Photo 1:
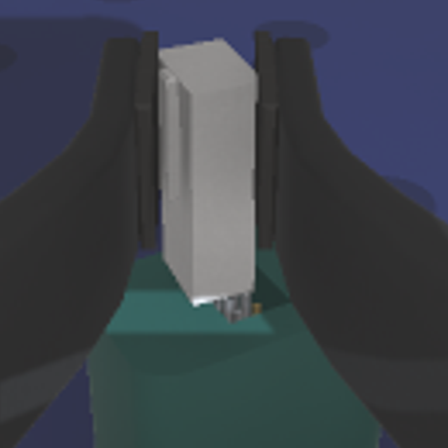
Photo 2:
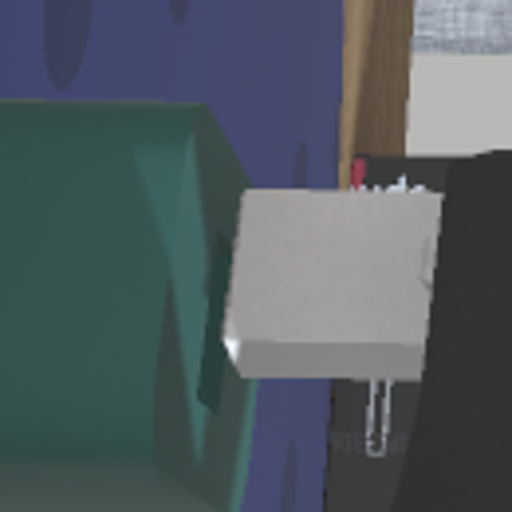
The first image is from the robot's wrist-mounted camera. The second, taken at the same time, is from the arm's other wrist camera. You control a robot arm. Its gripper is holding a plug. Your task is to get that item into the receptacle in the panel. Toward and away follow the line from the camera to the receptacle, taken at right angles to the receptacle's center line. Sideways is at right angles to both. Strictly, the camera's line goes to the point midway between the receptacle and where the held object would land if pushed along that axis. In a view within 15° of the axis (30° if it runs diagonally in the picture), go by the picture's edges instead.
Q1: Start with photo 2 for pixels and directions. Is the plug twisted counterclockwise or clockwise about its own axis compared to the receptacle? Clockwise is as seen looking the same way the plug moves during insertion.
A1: clockwise

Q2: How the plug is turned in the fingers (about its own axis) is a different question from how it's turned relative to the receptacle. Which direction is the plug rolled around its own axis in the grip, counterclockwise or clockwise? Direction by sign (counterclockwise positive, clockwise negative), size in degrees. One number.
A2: 22

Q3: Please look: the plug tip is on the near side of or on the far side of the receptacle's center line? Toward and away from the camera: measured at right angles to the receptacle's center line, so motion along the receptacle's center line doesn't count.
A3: near side

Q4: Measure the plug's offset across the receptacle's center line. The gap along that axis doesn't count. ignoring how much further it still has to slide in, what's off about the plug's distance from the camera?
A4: it's too close
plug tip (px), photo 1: [207, 276]
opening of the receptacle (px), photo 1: [238, 288]
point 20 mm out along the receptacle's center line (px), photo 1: [241, 141]
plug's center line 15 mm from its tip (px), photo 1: [207, 167]
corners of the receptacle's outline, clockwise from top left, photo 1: [187, 275], [246, 255], [291, 301], [230, 323]
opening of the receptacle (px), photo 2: [217, 323]
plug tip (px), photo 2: [238, 282]
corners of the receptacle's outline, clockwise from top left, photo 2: [217, 227], [237, 256], [218, 418], [196, 397]
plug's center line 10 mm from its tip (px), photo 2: [390, 285]
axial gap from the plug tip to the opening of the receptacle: 1.6 mm
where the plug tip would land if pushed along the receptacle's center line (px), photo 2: [214, 282]
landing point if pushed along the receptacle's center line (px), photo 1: [207, 287]
